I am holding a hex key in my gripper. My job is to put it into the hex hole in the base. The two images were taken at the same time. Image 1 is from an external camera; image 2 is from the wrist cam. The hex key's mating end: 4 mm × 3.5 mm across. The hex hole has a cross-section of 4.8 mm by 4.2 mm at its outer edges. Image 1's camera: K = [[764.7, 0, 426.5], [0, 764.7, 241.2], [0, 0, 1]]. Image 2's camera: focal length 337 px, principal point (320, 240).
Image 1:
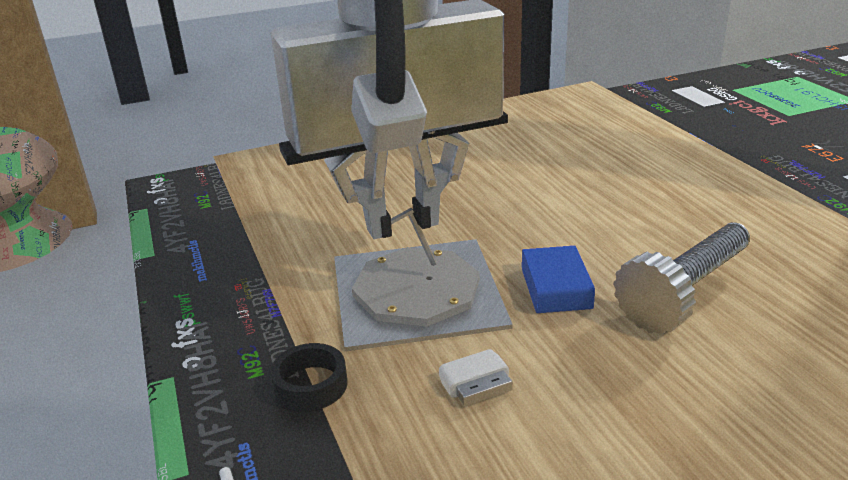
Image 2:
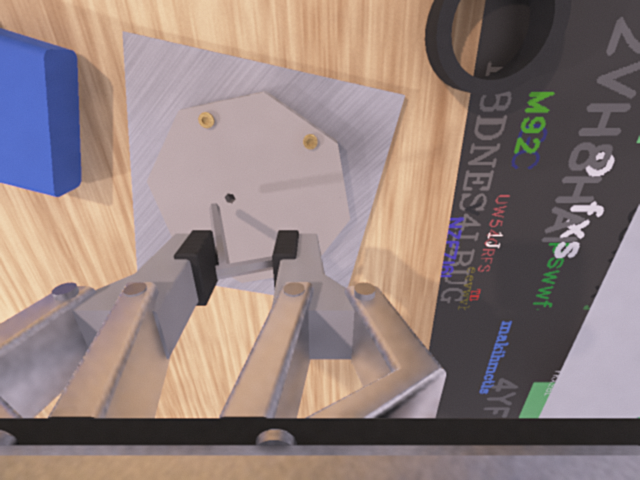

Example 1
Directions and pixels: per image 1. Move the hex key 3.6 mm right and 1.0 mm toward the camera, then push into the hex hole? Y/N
No. That move goes the wrong way. Swing the hex key's rear end 18 deg right and 3 deg away from the camera, pivoting on its tip. Turn it 12 deg clockwise, as seen from its rear end. Move the hex key 3.6 mm left and 1.0 mm toward the camera. Then guide it straight in.

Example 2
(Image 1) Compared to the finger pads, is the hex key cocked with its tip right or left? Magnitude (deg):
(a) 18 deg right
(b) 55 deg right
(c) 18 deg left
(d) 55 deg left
a
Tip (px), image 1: (434, 264)
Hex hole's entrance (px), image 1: (429, 278)
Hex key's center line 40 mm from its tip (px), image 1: (412, 216)
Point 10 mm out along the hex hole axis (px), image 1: (428, 265)
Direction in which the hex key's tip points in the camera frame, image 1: [0.35, 0.76, 0.54]
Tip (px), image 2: (214, 207)
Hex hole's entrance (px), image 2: (230, 198)
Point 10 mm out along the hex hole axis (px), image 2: (224, 207)
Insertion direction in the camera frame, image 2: [0.00, -0.47, 0.88]
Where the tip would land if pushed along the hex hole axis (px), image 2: (221, 197)
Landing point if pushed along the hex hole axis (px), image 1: (434, 277)

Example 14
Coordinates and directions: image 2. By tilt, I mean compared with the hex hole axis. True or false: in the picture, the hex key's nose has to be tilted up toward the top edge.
False

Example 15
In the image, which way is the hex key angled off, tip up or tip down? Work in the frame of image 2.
Tip up
